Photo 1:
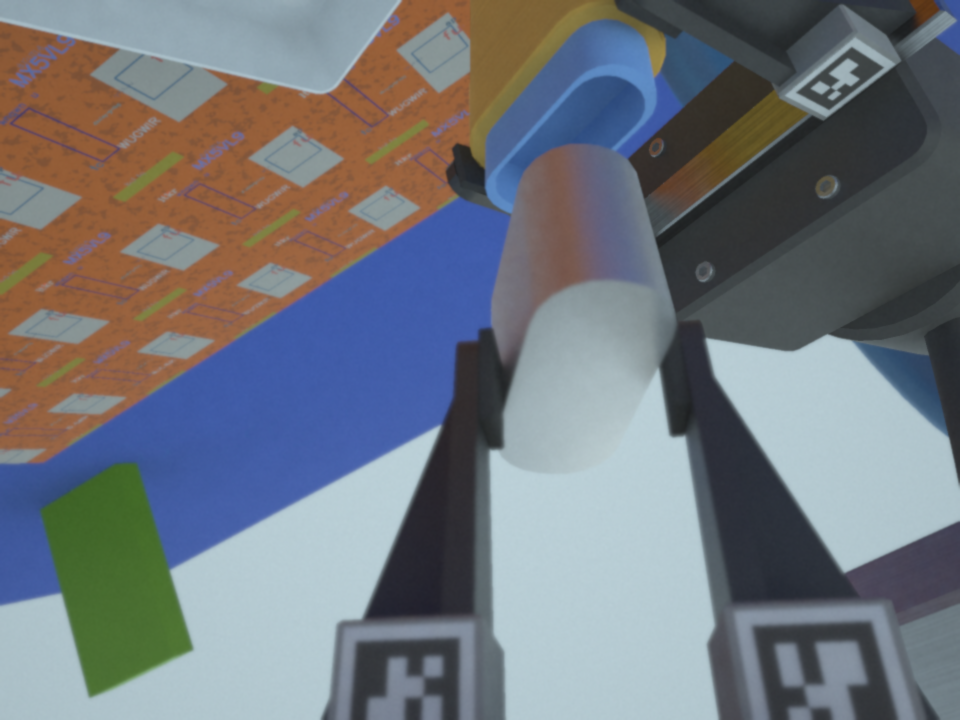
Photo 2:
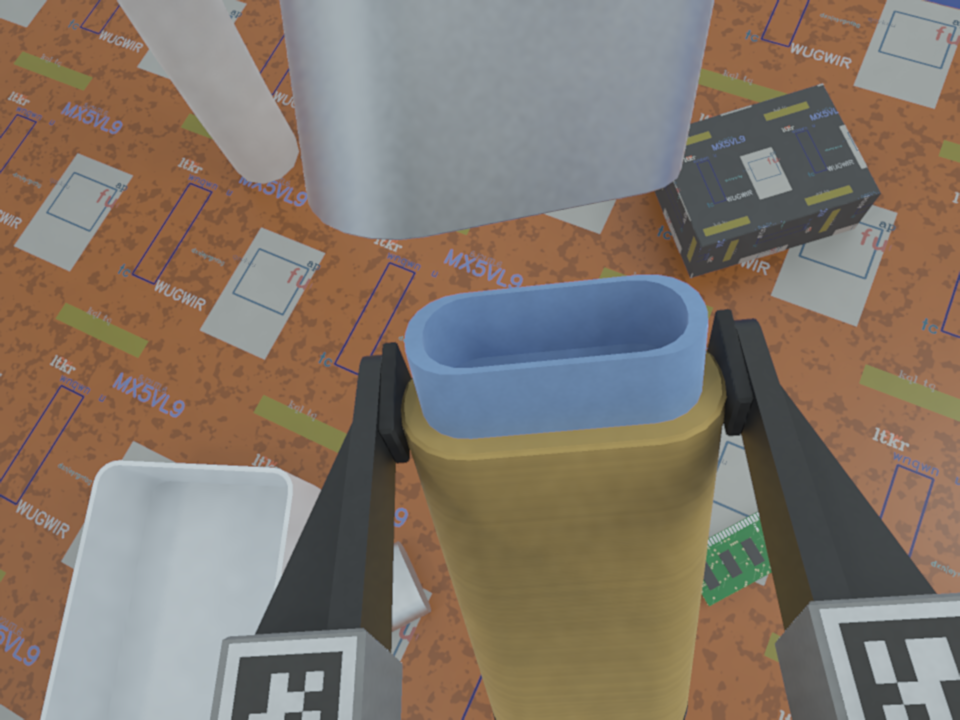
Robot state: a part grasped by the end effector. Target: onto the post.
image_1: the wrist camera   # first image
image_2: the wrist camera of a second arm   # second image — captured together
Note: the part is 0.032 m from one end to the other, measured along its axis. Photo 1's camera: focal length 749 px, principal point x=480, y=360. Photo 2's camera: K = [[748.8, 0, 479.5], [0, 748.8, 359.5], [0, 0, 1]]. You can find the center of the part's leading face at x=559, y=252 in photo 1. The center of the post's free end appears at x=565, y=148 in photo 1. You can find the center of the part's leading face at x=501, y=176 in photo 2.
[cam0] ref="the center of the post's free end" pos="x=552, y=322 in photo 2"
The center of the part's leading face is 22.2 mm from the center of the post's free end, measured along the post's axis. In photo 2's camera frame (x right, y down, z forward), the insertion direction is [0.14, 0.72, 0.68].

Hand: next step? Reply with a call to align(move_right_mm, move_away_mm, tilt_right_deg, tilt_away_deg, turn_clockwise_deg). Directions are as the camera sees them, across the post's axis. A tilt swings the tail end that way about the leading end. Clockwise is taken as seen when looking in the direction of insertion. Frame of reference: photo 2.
align(4.1, -0.1, -9, -5, 24)
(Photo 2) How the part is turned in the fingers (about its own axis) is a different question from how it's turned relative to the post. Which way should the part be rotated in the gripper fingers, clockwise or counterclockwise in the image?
Counterclockwise
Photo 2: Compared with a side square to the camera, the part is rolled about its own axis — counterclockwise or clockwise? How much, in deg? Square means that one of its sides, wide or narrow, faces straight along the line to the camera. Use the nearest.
26° counterclockwise
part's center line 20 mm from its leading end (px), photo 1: x=570, y=334
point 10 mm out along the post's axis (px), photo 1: x=569, y=187
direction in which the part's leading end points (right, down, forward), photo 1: [-0.02, -0.74, 0.68]
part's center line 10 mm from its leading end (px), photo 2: x=504, y=86
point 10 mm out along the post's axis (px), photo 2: x=546, y=260
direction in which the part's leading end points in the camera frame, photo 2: [-0.02, 0.78, 0.62]
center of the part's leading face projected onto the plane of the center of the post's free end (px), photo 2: x=521, y=325
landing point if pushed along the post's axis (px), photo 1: x=552, y=162
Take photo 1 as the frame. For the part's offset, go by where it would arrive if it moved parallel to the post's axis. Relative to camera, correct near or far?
Near
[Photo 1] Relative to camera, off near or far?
Far
